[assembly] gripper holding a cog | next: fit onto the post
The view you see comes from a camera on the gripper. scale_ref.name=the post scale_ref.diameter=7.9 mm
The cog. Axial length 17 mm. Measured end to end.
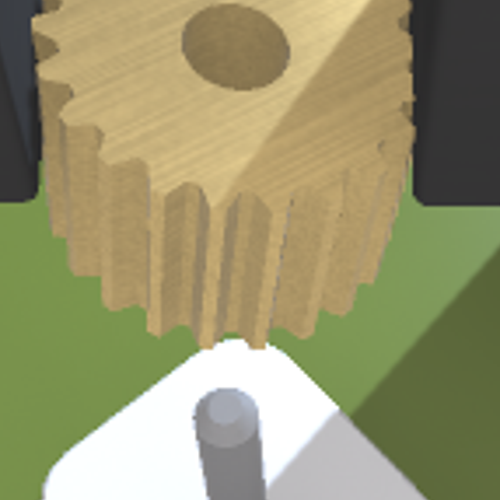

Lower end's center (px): (221, 203)
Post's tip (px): (225, 408)
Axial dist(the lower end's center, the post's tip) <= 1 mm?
No
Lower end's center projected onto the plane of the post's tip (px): (241, 388)
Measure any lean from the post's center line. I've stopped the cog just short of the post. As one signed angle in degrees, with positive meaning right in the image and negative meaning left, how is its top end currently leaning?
8.6°
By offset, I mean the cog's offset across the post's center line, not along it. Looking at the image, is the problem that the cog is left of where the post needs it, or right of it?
It's right of it.
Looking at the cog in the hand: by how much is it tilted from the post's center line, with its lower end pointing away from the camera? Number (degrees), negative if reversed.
-1.9
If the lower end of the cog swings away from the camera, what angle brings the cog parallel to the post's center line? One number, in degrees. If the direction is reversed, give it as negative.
+1.9
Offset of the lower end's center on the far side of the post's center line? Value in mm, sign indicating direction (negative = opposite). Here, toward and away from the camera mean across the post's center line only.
+2.4
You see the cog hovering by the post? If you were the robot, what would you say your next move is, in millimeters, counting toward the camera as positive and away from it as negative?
+2.4 mm
